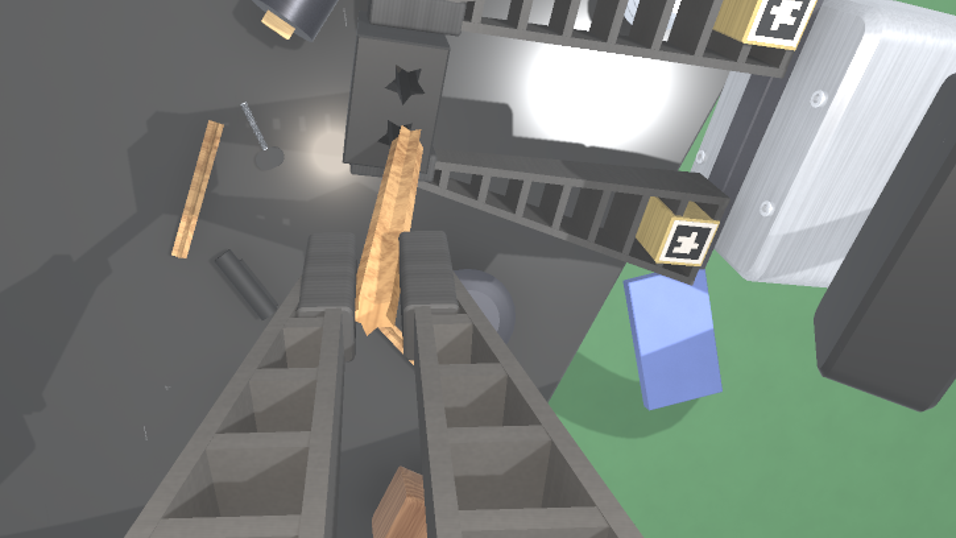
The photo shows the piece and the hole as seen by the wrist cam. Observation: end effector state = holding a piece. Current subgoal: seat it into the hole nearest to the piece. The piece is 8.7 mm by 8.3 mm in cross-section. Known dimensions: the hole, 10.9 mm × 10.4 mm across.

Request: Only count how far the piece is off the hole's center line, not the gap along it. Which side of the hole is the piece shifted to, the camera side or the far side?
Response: The far side, 0.7 mm.
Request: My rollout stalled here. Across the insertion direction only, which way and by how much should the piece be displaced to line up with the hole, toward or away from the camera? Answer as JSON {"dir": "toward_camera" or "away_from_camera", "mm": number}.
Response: {"dir": "toward_camera", "mm": 0.7}
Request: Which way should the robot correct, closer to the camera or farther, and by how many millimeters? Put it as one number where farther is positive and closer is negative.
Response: -0.7 mm
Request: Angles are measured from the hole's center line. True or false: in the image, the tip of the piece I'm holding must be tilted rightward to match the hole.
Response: False
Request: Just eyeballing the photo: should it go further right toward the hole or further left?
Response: It should go further left.
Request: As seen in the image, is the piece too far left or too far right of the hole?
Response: Too far right
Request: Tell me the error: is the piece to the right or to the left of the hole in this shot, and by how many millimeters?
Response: To the right, 3.0 millimeters
